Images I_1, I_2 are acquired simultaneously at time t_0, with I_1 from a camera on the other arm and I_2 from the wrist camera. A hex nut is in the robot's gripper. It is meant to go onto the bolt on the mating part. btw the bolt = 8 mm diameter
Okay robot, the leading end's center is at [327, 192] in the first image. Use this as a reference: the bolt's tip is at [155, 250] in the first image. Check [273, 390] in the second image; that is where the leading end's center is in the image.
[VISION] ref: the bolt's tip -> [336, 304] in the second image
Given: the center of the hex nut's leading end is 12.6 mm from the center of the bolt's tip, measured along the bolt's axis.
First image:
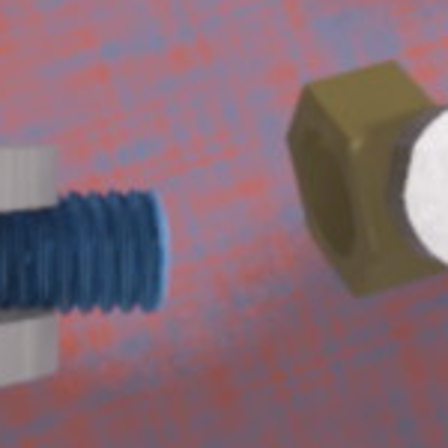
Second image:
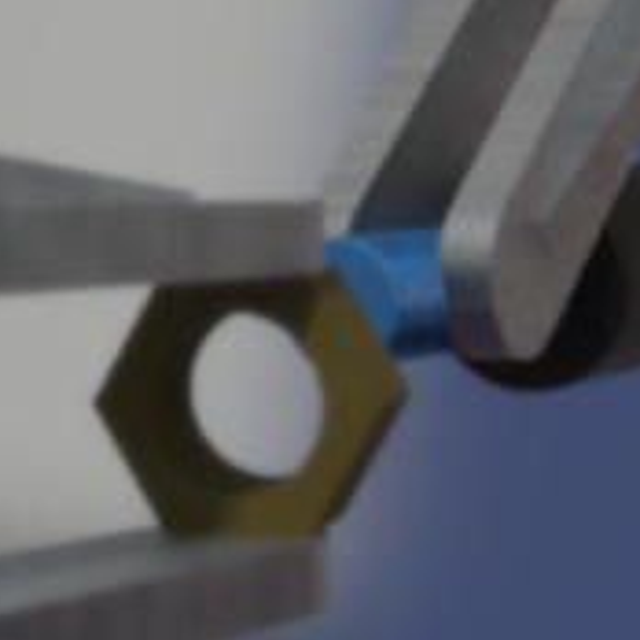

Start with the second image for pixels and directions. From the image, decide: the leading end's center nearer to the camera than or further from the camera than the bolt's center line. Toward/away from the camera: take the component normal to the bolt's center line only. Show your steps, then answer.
The second image: leading end at [273, 390], bolt at [336, 304]
The first image: leading end at [327, 192], bolt at [155, 250]
Let g be the gap along the axis, d the offset away from the second image's camera, and s the offset downward in the second image
s ≈ 4.0 mm
In the second image it looks 3.8 mm out along the axis: 0.49 g + 0.87 d - 0.03 s = 3.8
In the first image it looks 11.4 mm out along the axis: 0.97 g - 0.06 d - 0.23 s = 11.4
Solving: g = 12.5 mm, d = -2.6 mm
So: nearer
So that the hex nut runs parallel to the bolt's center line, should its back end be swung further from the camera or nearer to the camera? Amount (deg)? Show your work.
Leading end at [273, 390]
10 mm back along its center line: [214, 411]
If it were straight, that would be at [166, 410]
The difference has a component of 43.7 px nearer to the camera
At about 17.75 px/mm, that's 43.7 / 17.75 = 2.5 mm
Its back end leans asin(2.5 / 10) = 14° that way, so its leading end points further from the camera
So: further, 14 degrees
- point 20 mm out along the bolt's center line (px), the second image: [141, 329]
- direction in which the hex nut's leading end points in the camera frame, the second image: [0.20, -0.01, 0.98]
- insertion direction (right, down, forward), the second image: [0.44, -0.01, 0.90]
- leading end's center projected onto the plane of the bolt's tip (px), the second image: [386, 368]
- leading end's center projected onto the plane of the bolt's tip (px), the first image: [141, 196]
